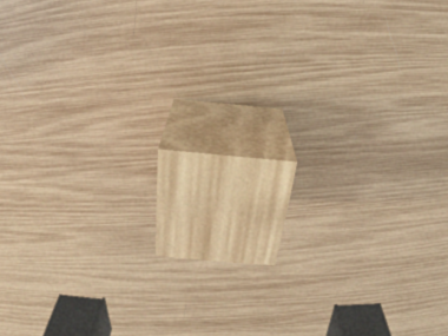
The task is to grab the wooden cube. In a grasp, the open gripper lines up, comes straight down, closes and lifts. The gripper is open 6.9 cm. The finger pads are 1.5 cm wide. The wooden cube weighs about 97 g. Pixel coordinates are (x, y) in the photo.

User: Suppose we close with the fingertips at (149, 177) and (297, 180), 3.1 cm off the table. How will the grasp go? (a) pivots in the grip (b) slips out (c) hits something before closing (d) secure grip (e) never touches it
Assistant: d
